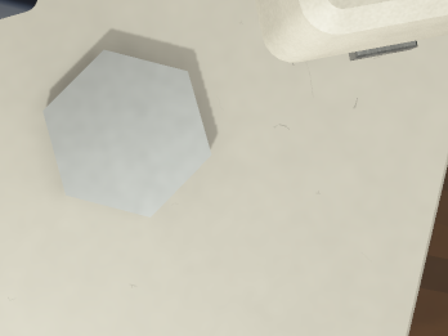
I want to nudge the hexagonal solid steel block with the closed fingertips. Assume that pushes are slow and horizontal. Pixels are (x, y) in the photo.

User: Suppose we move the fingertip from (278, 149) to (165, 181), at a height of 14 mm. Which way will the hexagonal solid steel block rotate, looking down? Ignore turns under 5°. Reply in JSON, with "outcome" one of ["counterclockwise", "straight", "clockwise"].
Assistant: {"outcome": "clockwise"}

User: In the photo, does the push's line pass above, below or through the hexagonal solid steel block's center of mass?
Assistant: Below it

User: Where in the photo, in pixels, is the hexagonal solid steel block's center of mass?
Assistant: (126, 134)
